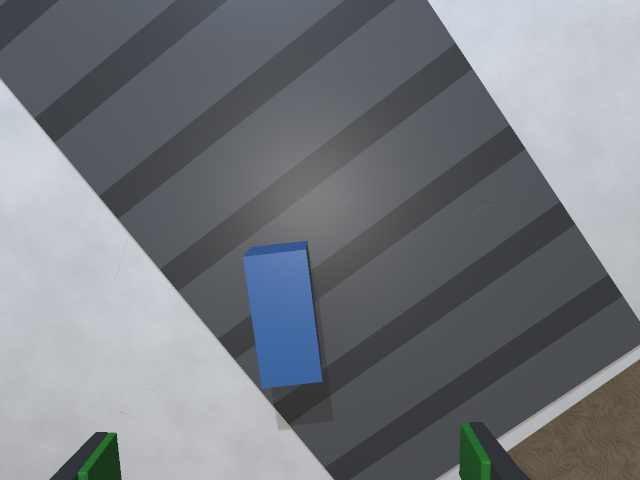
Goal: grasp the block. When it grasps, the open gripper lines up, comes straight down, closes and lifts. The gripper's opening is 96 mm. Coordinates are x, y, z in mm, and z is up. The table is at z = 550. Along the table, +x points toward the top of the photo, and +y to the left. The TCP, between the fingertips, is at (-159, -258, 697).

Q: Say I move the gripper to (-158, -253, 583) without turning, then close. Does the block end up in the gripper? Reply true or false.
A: false

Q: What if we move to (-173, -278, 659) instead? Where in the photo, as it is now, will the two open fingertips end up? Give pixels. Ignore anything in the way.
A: (220, 425) and (479, 418)

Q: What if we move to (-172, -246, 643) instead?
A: (151, 403) and (388, 396)
